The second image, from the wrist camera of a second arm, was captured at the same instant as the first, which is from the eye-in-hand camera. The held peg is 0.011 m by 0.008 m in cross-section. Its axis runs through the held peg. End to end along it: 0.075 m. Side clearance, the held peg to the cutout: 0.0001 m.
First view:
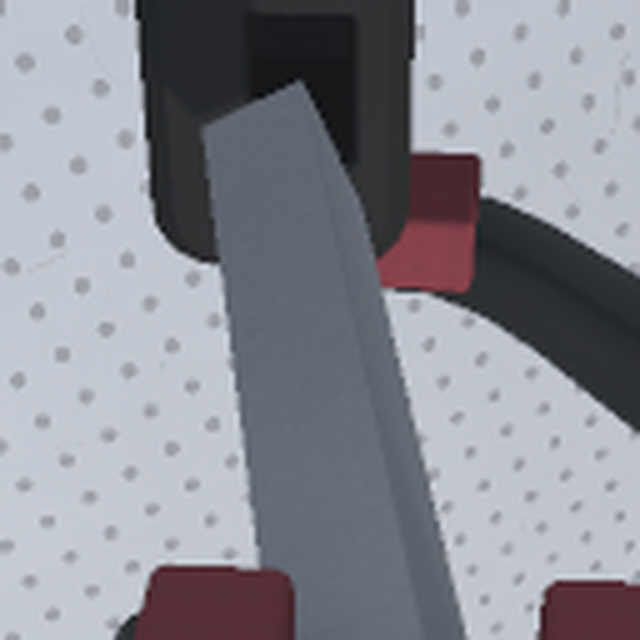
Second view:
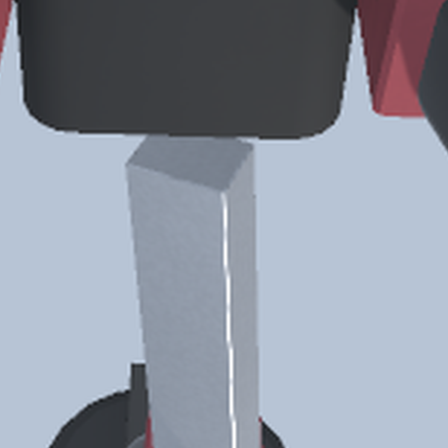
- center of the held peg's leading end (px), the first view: (284, 169)
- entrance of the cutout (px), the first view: (301, 93)
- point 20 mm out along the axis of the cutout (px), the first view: (302, 204)
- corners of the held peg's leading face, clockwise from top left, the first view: (200, 126), (301, 78), (363, 209), (268, 253)
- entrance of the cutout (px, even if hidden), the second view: (176, 84)
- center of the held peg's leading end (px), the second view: (190, 153)
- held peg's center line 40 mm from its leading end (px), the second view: (205, 411)
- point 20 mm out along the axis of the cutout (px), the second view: (172, 225)
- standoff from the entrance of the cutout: 1.05 cm
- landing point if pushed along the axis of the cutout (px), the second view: (193, 75)
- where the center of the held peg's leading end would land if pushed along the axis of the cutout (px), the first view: (284, 113)

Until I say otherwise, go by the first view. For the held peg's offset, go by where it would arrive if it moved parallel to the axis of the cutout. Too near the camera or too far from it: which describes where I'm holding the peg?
Too far from it.

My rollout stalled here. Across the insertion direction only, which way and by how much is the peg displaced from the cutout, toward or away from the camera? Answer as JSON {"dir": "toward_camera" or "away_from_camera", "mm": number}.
{"dir": "away_from_camera", "mm": 1.6}

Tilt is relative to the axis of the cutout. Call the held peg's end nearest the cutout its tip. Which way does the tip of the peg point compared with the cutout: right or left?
Left

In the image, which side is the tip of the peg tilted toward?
Left

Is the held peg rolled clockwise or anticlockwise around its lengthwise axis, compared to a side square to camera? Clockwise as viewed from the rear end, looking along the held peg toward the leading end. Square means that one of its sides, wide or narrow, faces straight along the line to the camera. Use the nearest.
anticlockwise

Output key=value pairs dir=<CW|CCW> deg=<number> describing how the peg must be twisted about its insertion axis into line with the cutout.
dir=CW deg=24.4

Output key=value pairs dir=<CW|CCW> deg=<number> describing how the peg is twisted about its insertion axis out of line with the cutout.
dir=CCW deg=24.4

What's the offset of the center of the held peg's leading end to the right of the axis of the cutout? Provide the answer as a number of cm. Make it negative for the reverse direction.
-0.13

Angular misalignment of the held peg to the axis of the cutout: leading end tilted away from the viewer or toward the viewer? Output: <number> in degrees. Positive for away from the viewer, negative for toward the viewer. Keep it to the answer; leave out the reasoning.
-4.2

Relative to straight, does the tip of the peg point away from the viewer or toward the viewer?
toward

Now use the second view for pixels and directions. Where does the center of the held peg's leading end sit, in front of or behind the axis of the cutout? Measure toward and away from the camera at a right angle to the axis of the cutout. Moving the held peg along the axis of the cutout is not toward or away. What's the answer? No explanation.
behind
